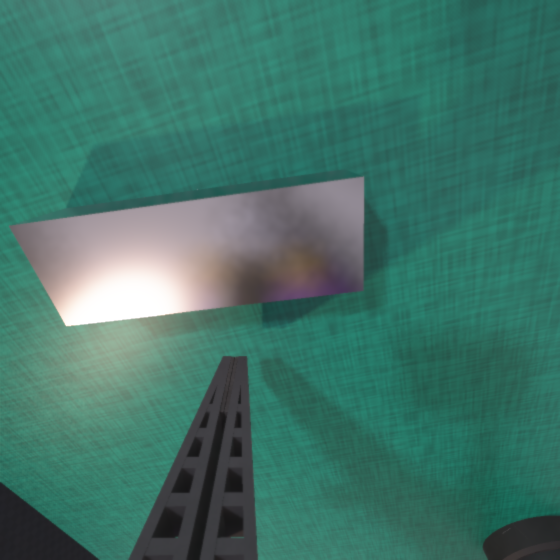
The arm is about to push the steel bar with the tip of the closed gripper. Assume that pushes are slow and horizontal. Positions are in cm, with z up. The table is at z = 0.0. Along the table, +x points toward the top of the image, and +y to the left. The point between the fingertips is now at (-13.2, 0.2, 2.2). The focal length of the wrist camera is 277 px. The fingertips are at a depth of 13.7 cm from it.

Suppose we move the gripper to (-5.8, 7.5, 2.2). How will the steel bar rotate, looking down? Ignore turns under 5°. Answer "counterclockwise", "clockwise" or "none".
clockwise

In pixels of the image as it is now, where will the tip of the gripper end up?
(28, 220)

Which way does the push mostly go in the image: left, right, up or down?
left

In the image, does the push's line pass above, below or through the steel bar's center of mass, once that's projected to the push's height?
Below it

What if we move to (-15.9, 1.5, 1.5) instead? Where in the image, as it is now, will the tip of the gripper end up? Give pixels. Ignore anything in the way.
(218, 396)

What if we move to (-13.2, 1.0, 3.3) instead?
(215, 385)
